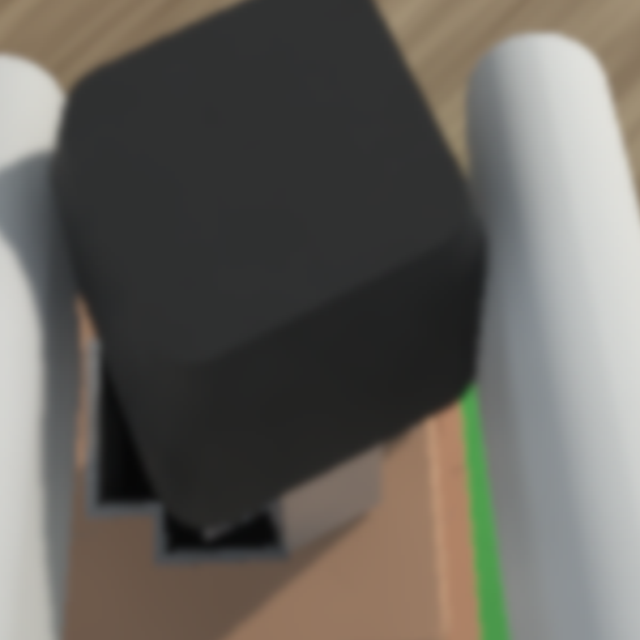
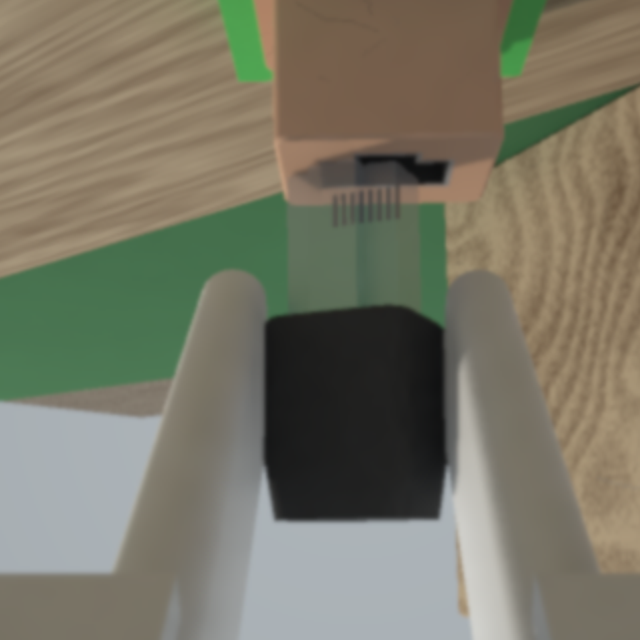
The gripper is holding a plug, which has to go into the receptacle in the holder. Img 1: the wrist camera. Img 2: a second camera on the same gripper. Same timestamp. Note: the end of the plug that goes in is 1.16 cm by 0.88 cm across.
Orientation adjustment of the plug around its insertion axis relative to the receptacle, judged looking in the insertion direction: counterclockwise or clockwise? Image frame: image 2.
clockwise
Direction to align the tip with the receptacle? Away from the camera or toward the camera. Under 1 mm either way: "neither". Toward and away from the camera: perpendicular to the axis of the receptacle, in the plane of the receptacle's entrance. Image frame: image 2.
neither
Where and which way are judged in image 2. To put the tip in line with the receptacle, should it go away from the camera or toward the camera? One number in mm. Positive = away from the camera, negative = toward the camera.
0.1
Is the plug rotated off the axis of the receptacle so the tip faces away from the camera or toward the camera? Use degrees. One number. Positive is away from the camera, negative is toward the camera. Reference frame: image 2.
0
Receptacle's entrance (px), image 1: (218, 421)
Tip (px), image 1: (286, 418)
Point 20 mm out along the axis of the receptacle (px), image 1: (193, 285)
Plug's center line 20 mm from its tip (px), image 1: (273, 281)
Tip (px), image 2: (353, 176)
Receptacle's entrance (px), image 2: (386, 174)
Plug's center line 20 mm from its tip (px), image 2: (355, 371)
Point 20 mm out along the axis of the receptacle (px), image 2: (391, 368)
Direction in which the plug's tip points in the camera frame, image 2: [-0.01, -0.99, 0.15]
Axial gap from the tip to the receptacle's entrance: 0.2 mm
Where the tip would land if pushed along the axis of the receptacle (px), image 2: (353, 174)
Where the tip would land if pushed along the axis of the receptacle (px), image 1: (286, 419)
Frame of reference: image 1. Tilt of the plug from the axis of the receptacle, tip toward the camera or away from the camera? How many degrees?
0°
